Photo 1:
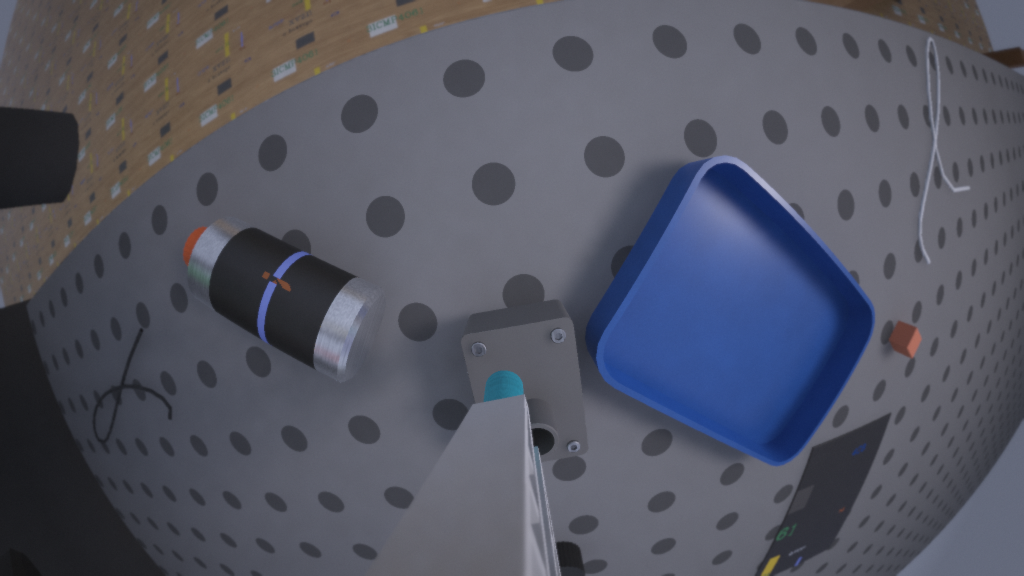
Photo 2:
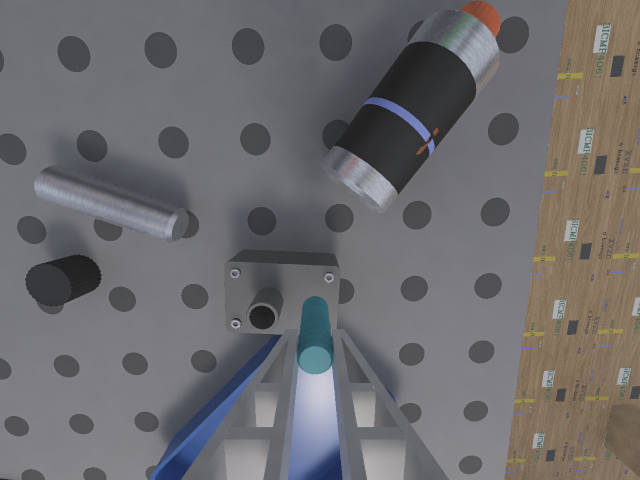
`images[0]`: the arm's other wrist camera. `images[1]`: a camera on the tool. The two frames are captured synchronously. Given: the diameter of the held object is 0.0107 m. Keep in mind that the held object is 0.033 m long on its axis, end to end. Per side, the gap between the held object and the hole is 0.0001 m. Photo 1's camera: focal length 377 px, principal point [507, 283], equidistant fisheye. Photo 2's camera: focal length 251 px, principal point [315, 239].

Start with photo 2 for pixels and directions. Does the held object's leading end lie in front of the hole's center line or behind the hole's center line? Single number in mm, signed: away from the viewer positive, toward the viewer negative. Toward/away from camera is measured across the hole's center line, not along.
-10.0
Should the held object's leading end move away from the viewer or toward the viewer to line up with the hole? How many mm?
away, 10.0 mm
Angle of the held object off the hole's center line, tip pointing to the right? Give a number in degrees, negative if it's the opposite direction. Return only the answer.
0
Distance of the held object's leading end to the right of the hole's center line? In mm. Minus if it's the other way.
20.8
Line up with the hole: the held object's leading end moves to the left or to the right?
left
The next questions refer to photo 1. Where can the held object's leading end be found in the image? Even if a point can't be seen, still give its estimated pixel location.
[504, 385]
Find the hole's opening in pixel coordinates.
[537, 442]
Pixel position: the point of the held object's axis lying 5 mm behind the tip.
[504, 394]
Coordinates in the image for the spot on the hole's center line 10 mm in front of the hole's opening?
[539, 461]
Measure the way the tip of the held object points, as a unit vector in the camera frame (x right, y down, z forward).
[0.00, -0.19, 0.98]
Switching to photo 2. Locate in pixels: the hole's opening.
[262, 317]
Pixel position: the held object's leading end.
[315, 307]
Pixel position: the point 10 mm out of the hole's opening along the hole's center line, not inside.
[256, 330]
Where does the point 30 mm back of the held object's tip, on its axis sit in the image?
[315, 352]
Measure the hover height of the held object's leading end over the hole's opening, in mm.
1.1 mm
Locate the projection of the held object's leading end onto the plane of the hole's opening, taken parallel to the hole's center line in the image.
[315, 306]
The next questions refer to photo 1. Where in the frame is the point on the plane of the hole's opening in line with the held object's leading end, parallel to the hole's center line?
[504, 384]
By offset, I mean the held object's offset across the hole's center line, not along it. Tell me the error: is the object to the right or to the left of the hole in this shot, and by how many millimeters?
To the left, 8.7 millimeters
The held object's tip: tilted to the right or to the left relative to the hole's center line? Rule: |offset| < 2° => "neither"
neither
